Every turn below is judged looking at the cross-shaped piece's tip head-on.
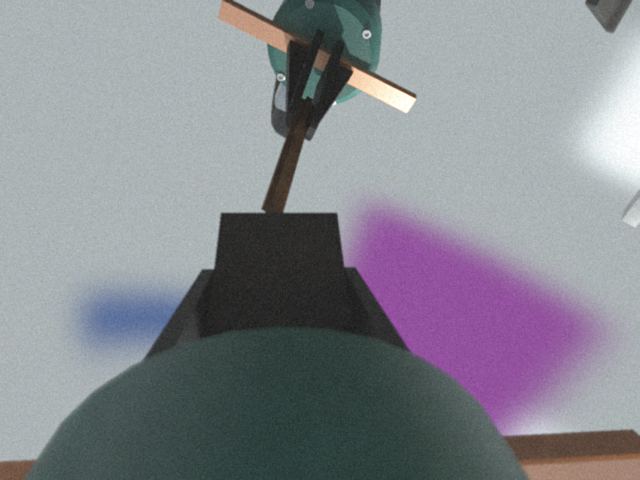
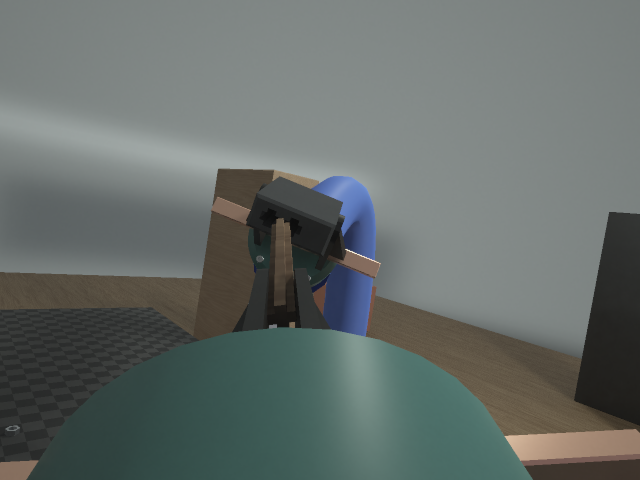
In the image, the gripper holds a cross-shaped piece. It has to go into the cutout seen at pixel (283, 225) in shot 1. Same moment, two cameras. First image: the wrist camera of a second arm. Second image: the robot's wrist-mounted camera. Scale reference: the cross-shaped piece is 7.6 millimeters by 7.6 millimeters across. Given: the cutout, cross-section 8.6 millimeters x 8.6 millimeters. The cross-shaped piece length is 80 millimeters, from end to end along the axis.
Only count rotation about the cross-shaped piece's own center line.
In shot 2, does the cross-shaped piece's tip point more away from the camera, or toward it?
Away
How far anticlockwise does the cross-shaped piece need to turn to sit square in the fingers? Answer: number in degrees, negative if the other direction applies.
+7.2
